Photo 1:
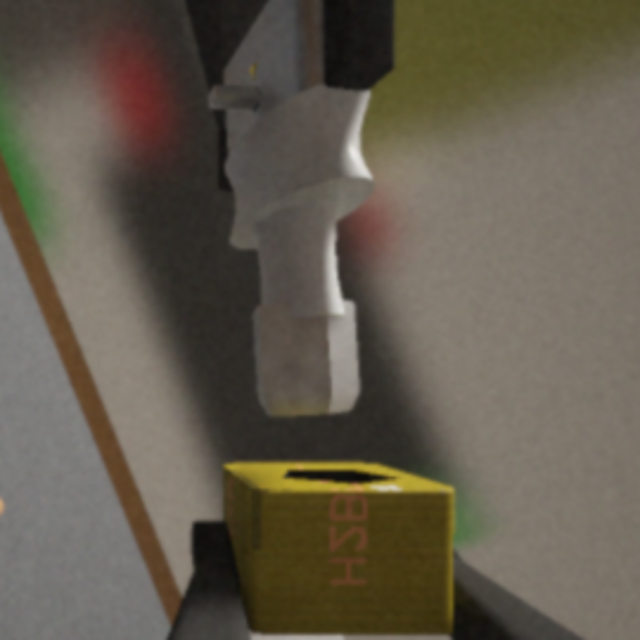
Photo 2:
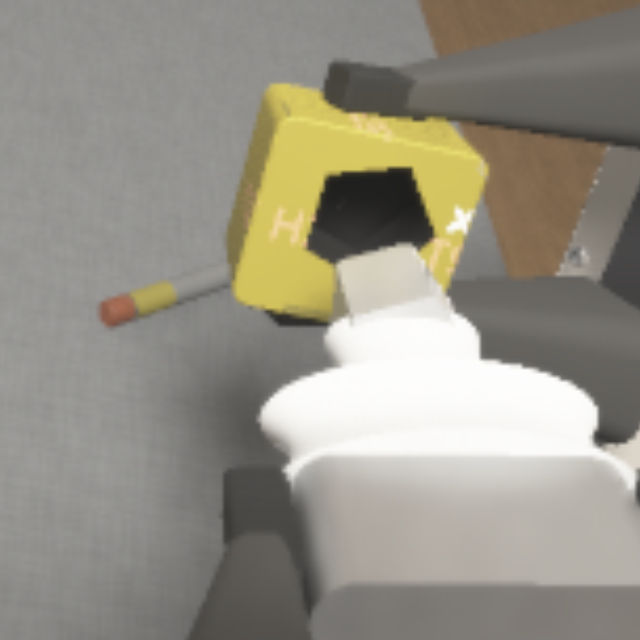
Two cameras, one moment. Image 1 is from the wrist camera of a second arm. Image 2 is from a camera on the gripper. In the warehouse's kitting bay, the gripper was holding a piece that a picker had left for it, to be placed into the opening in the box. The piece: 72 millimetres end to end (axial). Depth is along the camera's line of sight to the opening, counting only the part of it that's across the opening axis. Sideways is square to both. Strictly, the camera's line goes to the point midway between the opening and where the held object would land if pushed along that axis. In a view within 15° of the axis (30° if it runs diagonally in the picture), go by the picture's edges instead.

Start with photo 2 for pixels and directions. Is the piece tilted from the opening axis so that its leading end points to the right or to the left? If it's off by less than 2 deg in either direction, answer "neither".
Right

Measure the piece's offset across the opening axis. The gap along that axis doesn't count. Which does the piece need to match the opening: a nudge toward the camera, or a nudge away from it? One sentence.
It needs a nudge toward the camera.

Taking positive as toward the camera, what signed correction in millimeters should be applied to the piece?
+6 mm

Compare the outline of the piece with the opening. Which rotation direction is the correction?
Clockwise

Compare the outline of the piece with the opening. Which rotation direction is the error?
Counterclockwise

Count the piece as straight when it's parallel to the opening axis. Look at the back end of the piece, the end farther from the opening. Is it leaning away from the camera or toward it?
Away
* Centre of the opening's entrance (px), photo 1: [335, 475]
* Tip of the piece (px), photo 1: [305, 413]
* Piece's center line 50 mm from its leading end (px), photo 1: [288, 147]
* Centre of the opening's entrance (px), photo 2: [369, 223]
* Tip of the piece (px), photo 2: [381, 287]
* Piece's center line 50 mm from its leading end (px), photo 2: [453, 488]
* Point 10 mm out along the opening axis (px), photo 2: [381, 245]
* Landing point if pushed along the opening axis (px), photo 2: [367, 258]
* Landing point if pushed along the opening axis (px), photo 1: [305, 476]
